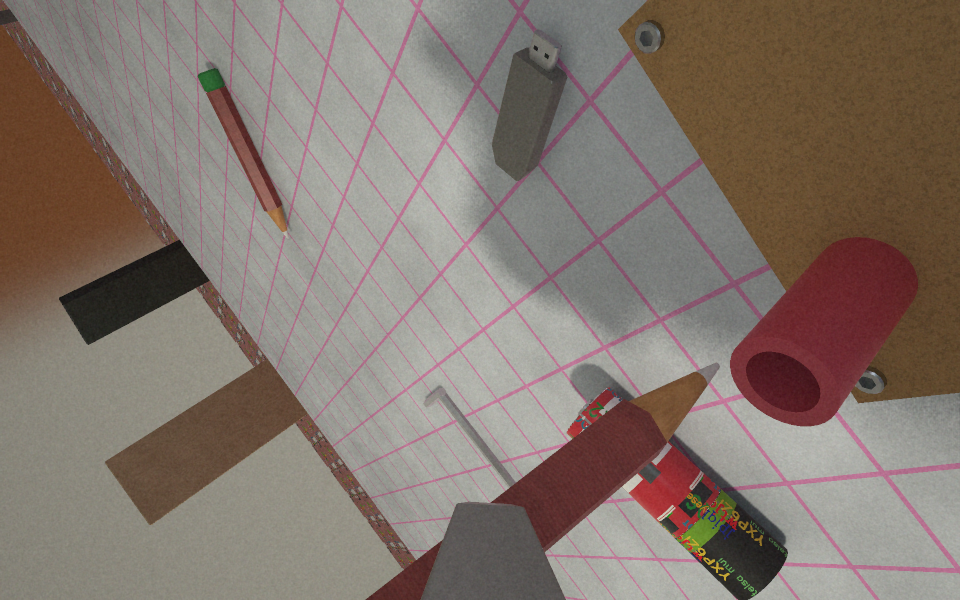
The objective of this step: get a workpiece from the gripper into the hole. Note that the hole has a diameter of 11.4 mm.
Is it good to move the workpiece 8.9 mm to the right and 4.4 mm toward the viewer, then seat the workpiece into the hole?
Not yet. Swing the workpiece's rear end 7° to the right and 5° toward the viewer, pivoting on its leading end. Then make that move, and push it straight in.
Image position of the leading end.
[717, 365]
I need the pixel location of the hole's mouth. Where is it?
[781, 382]
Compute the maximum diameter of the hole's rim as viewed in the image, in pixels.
81
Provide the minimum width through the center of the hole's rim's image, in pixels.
51
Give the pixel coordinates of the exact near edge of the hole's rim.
[800, 362]
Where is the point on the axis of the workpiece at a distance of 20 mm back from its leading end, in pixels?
[634, 432]
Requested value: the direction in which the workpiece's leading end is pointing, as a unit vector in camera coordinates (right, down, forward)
[0.79, -0.48, 0.39]
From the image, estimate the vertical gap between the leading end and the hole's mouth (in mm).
1.3
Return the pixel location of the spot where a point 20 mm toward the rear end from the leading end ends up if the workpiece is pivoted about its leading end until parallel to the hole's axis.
[649, 439]
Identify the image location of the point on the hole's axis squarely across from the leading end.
[777, 386]
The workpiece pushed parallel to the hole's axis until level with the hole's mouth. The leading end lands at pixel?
[721, 361]
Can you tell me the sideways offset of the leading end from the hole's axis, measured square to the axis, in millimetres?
10.0
